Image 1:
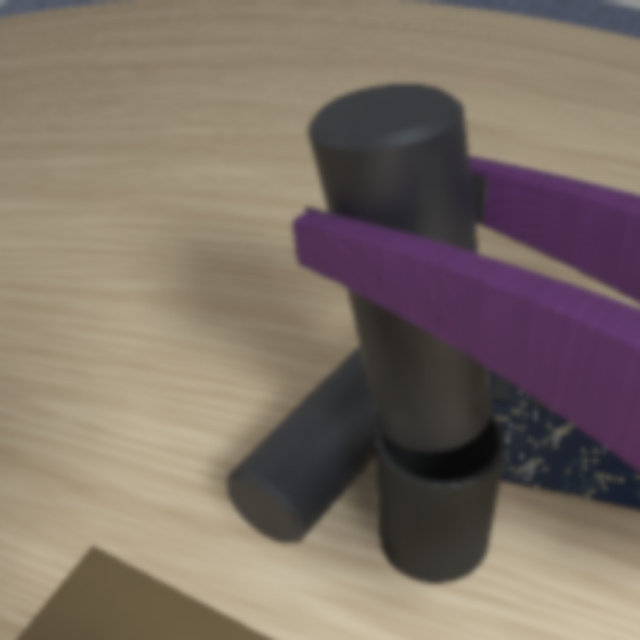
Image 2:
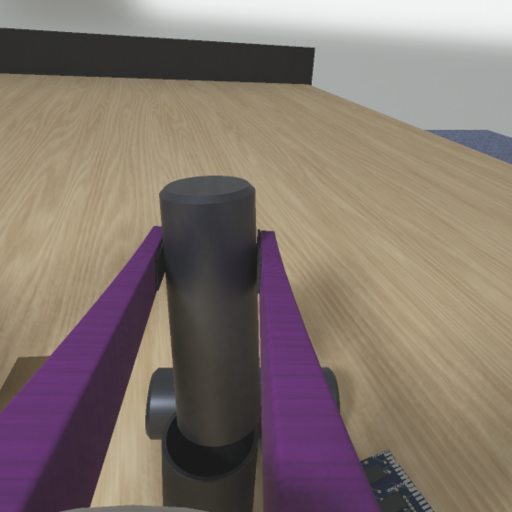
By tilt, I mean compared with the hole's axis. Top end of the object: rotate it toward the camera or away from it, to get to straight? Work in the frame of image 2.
Toward
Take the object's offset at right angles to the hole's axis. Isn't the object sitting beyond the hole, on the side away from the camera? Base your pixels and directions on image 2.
Yes
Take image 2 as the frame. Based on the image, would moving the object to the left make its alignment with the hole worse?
No
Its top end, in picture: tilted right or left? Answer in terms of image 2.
left
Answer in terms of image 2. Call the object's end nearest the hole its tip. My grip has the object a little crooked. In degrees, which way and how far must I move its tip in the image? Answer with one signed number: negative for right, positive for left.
4.2°
